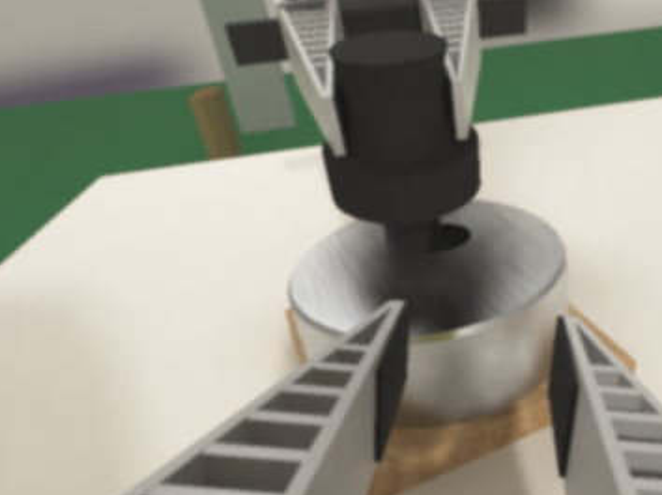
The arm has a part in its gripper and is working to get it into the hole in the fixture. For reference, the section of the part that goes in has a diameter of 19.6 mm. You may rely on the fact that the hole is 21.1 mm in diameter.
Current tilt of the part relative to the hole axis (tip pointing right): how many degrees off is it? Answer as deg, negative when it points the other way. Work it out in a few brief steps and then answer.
Tip at (414, 238)
50 mm back along its center line: (395, 97)
If it were straight, that would be at (388, 92)
The difference has a component of 6.4 px right
At about 3.4 px/mm, that's 6.4 / 3.4 = 1.9 mm
Its upper end leans asin(1.9 / 50) = 2° that way, so its tip points left
Answer: -2
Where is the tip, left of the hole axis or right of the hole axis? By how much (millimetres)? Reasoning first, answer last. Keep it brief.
Tip at (414, 238), hole at (441, 237)
Gap along the axis ≈ 1.2 mm
Pushed straight in, it lands at (414, 241)
Its miss has a component of 26.7 px left
Scale that way ≈ 2.9 px/mm
Offset = 26.7 / 2.9 = 9.2 mm
Answer: 9.2 mm left
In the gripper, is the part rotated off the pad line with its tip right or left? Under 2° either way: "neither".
neither
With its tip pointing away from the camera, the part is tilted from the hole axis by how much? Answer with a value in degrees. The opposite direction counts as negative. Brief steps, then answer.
If it were straight, the part would be seen about 63° from end-on
It's seen about 57° from end-on
Its upper end leans 63 - 57 = 6° towards the camera, so its tip points away from the camera
Answer: 6
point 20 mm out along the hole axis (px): (433, 183)
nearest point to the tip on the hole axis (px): (440, 234)
